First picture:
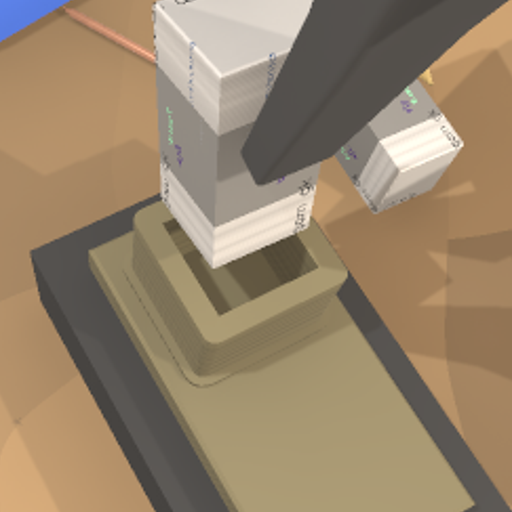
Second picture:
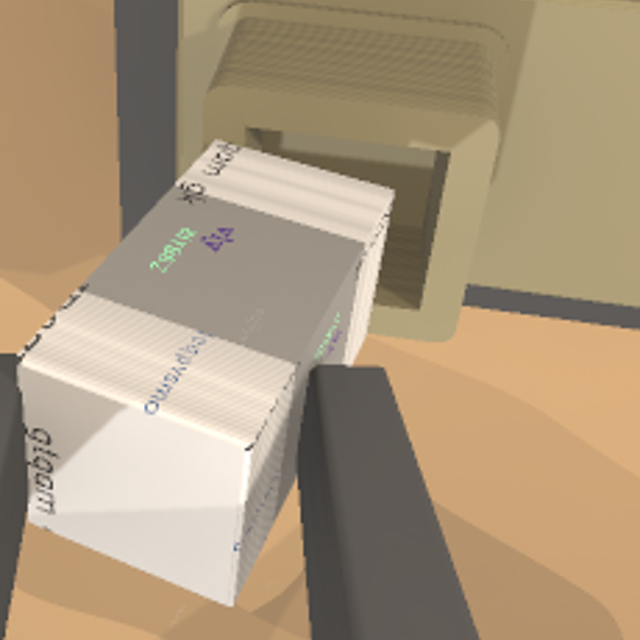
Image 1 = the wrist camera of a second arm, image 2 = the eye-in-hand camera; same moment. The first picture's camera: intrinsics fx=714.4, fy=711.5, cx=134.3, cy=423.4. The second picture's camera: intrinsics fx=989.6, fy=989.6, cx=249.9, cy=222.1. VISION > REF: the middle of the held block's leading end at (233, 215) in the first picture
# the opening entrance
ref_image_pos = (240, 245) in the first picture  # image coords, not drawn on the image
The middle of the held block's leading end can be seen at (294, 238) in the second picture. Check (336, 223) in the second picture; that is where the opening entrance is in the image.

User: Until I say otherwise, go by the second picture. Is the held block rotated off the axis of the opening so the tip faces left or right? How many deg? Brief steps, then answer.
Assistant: Tip at (294, 238)
30 mm back along its center line: (181, 406)
If it were straight, that would be at (255, 428)
The difference has a component of 76.7 px left
At about 10.82 px/mm, that's 76.7 / 10.82 = 7.1 mm
Its rear end leans asin(7.1 / 30) = 14° that way, so its tip points right
Answer: right, 14°

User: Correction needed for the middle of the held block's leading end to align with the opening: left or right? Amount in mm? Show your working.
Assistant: Tip at (294, 238), opening at (336, 223)
Gap along the axis ≈ 4.5 mm
Pushed straight in, it lands at (298, 216)
Its miss has a component of 38.3 px left
Scale that way ≈ 8.37 px/mm
Offset = 38.3 / 8.37 = 4.6 mm
Answer: right, 4.6 mm

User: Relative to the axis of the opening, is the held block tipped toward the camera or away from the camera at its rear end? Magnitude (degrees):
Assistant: 0°

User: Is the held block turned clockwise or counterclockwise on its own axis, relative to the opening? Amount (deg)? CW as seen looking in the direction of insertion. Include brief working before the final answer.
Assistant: Across its tip, its midline runs from (215, 214) to (377, 264)
Matched to the opening, that would run from (215, 216) to (377, 262)
So it's rolled about 2° clockwise
Answer: clockwise, 2°

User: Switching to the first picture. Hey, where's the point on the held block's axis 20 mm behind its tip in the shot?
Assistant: (239, 130)

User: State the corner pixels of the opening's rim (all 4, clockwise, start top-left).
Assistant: (162, 223), (259, 179), (318, 267), (219, 316)

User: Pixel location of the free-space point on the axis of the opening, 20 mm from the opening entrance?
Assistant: (259, 186)

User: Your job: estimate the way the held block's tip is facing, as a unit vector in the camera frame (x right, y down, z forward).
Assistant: [0.07, 0.48, 0.87]

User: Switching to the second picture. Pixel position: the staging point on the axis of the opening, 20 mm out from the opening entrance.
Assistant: (320, 333)

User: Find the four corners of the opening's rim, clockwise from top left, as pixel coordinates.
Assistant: (245, 126), (451, 152), (419, 310), (236, 285)

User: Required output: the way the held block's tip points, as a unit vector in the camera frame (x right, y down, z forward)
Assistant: [0.38, -0.51, 0.77]

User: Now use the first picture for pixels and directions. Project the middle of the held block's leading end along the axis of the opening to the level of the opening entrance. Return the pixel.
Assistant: (229, 227)
